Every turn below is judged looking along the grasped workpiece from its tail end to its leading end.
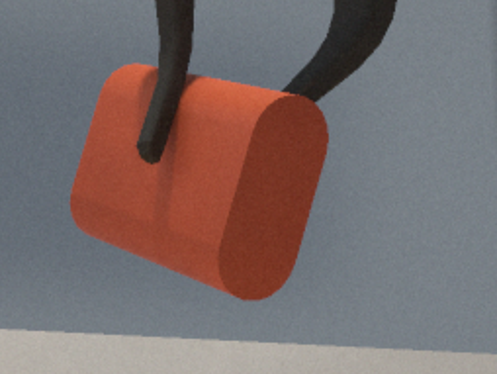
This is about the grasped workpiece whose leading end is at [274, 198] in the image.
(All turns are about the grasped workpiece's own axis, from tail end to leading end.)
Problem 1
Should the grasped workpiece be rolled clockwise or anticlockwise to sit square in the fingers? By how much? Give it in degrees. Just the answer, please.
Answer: anticlockwise, 17.9°
